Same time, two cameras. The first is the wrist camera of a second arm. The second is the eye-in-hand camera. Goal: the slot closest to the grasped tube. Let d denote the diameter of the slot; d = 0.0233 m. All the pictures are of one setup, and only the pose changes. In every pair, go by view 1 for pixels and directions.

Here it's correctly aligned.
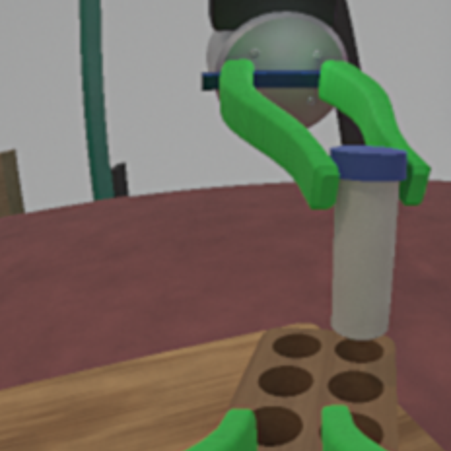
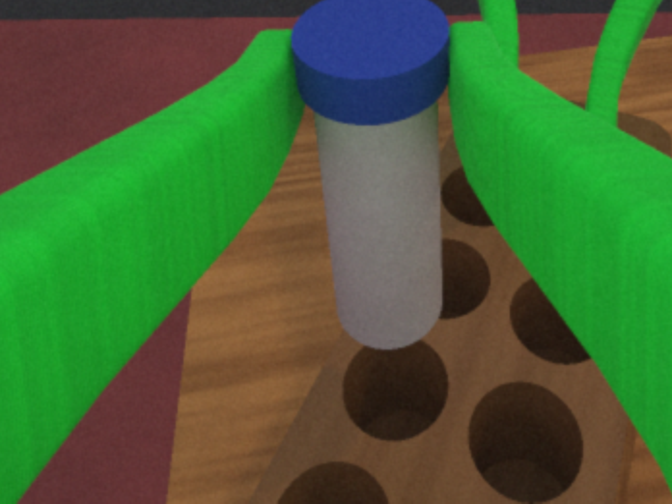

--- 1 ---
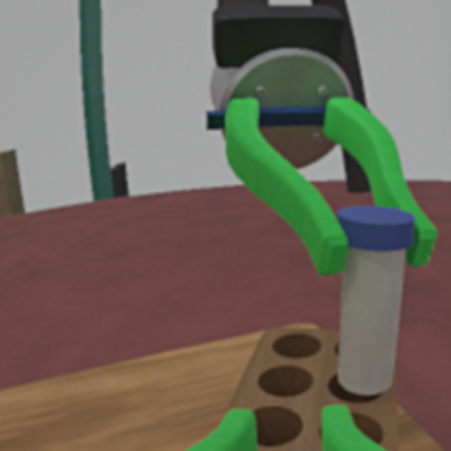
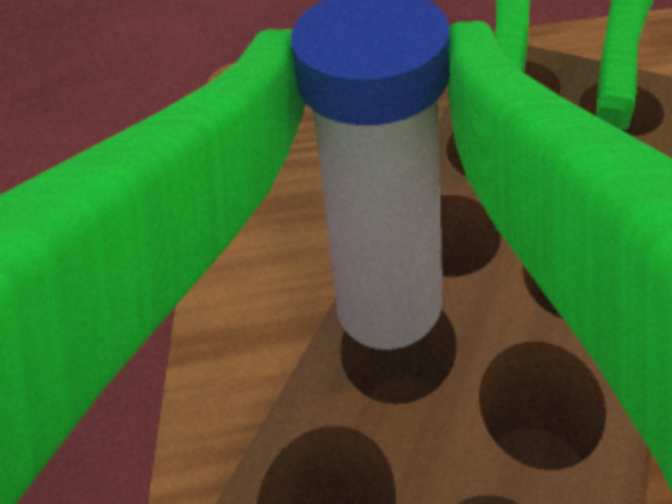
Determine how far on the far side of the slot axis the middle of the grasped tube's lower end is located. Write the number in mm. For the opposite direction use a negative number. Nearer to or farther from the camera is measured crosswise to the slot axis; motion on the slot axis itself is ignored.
-4.1

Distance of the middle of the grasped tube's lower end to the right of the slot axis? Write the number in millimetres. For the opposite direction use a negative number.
3.6

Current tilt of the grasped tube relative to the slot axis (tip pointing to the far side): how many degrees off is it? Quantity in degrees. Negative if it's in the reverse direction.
0

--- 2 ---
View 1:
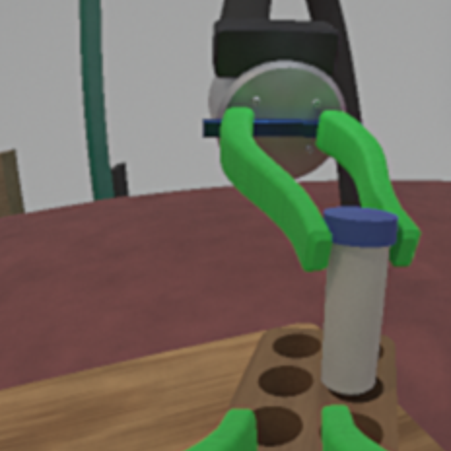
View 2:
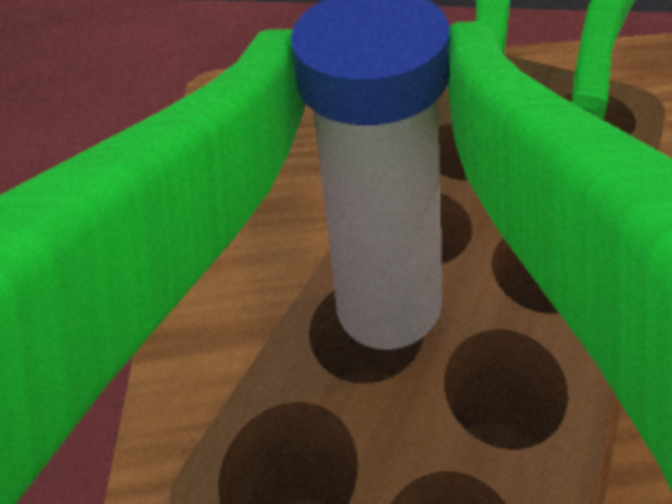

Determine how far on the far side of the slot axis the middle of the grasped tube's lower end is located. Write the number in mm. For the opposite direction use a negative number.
-3.7

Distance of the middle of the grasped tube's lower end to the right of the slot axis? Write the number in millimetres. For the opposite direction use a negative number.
-3.4

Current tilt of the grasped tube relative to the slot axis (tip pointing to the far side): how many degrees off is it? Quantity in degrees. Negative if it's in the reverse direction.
-4

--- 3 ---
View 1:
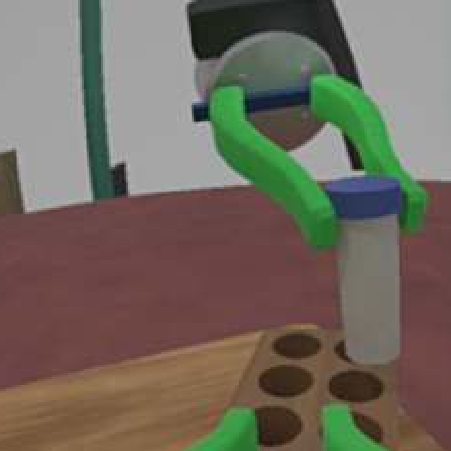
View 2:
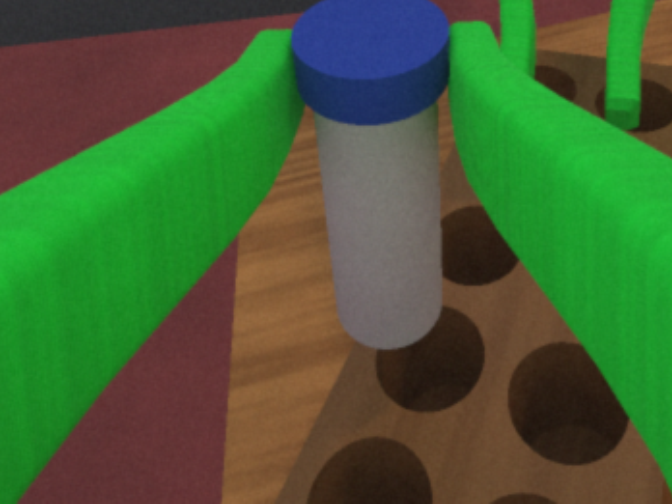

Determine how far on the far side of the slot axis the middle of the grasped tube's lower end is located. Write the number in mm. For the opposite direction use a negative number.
1.3

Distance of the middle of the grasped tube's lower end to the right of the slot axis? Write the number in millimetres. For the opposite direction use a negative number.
5.8

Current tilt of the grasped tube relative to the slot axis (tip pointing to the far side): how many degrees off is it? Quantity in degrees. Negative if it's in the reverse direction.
3

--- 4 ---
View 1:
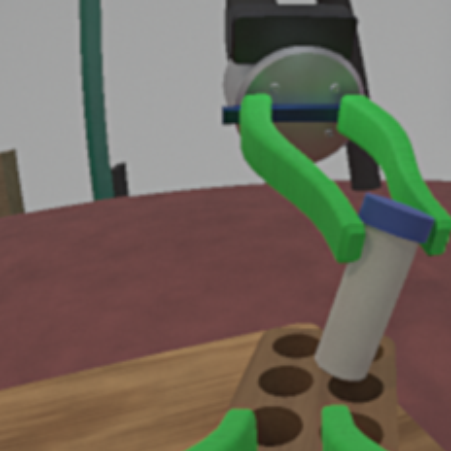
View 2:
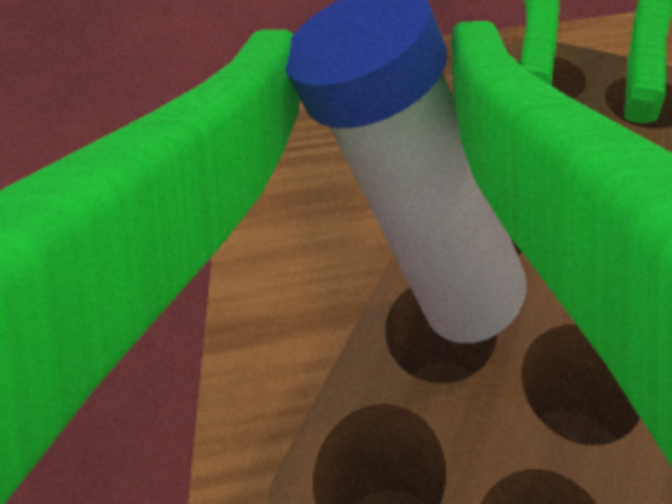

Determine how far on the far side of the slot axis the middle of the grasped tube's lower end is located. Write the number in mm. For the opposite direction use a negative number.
-2.2

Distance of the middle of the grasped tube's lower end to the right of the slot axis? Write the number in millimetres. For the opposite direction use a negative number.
-6.7

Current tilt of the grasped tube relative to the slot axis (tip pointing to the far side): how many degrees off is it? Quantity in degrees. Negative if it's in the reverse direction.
-6

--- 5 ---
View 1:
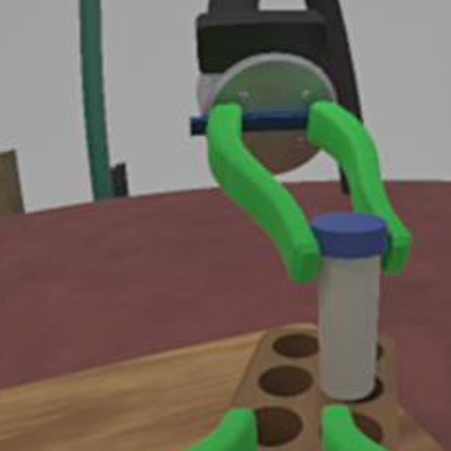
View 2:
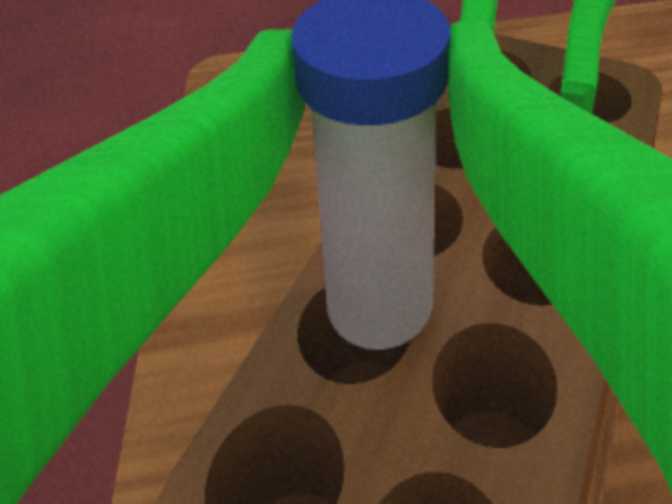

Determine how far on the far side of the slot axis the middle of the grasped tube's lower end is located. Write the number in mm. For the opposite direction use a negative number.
-4.6

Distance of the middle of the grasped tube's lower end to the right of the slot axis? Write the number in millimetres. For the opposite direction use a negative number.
-3.6

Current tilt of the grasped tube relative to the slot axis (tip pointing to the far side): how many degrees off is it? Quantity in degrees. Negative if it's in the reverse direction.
1
